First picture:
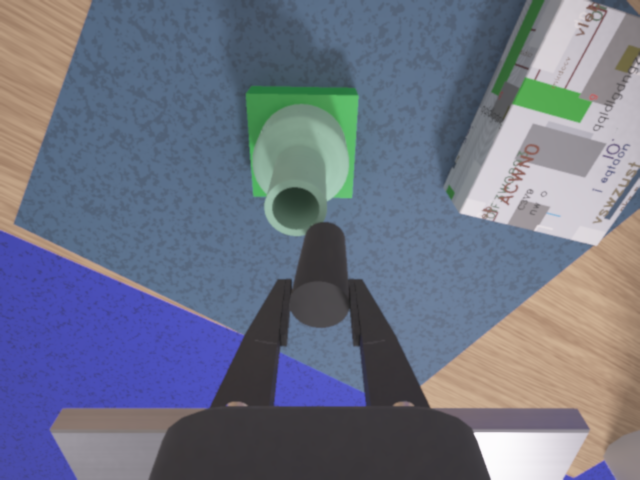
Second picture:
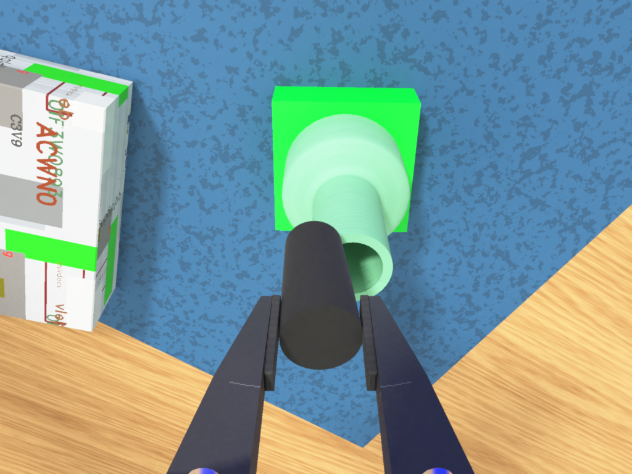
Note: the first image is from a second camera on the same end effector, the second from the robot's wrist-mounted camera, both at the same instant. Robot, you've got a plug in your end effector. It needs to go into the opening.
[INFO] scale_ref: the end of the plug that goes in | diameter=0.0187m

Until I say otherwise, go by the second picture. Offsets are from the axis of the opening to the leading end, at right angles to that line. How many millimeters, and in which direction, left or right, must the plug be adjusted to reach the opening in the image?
11.5 mm, right

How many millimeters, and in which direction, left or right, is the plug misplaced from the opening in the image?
11.5 mm, left

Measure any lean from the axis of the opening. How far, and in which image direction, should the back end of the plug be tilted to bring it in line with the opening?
3° to the left

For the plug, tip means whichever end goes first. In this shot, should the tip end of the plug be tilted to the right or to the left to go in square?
It should be tilted to the right.

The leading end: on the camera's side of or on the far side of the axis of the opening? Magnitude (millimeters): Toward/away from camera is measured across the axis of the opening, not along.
camera's side, 12.2 mm

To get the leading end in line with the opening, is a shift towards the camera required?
no
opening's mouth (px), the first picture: (295, 209)
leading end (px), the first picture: (324, 239)
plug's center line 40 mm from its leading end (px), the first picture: (319, 301)
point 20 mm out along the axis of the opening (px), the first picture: (293, 233)
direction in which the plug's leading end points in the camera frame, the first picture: [0.05, -0.52, 0.85]
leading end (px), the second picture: (313, 245)
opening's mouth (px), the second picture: (351, 268)
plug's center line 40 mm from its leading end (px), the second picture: (320, 333)
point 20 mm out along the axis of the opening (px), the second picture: (355, 307)
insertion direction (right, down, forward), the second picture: [0.00, -0.52, 0.86]
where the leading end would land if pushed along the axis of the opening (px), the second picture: (313, 237)
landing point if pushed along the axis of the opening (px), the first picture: (324, 233)

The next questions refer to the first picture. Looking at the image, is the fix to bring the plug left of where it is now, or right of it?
The fix is to bring it left.

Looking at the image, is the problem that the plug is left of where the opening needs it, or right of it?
It's right of it.
